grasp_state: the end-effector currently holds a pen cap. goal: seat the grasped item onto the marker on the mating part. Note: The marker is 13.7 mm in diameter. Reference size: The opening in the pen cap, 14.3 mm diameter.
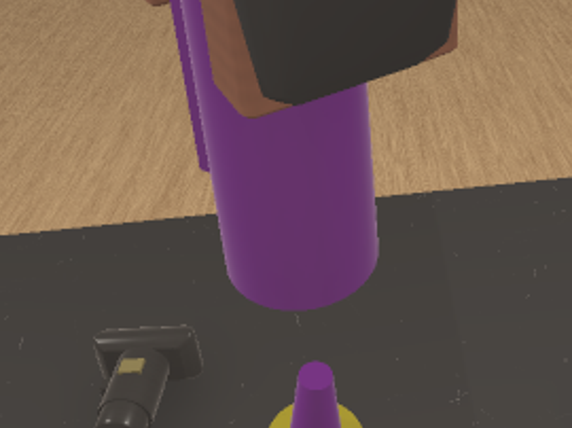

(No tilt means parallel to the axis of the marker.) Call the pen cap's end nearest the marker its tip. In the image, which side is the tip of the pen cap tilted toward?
Right

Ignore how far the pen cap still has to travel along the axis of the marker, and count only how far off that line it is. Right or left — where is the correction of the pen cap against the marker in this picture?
Right

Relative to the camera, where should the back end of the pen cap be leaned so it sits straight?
Away from the camera

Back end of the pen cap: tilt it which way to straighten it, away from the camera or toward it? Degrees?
Away from the camera, 2°

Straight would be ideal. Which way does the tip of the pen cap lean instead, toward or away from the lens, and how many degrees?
Away from the lens, 2°
